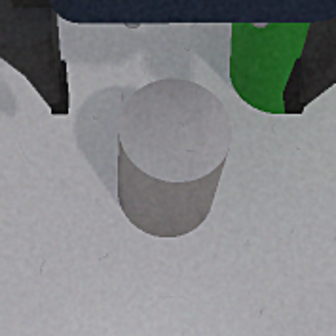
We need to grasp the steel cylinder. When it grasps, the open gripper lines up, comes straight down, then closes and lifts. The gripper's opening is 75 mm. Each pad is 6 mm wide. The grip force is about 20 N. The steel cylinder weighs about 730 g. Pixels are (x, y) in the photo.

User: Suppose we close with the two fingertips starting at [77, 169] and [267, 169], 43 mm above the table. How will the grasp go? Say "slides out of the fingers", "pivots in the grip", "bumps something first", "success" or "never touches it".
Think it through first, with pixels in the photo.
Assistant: Way in: clear.
The fingers overlap it by 22 mm from their tips.
Width at the pads: 41 mm
Once gripped, the pads press on it about 10° from head-on.
Weight: about 730 g
Center of mass: [169, 162], 8 mm horizontally from the middle of where it's gripped
The pads can hold that.
Answer: success
